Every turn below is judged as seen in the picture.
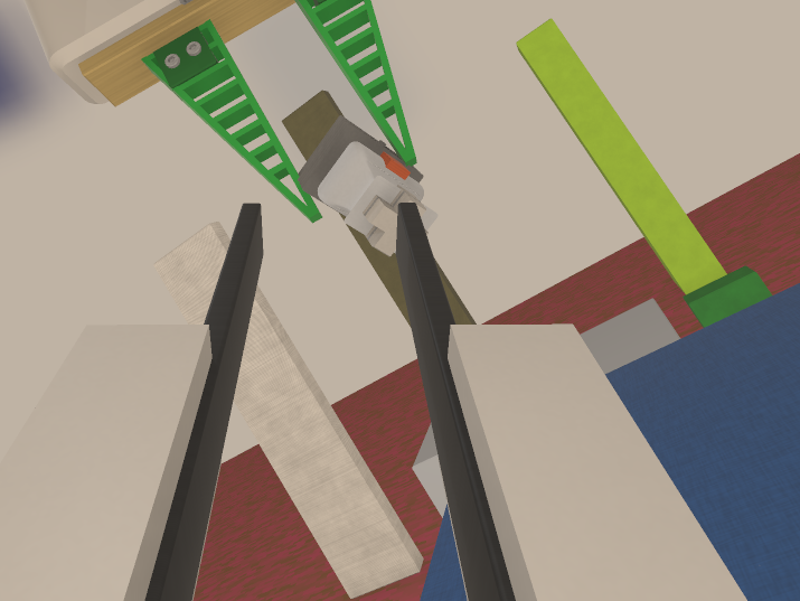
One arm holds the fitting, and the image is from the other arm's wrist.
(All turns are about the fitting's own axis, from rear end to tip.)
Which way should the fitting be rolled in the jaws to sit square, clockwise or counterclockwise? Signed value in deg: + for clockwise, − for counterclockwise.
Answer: +26
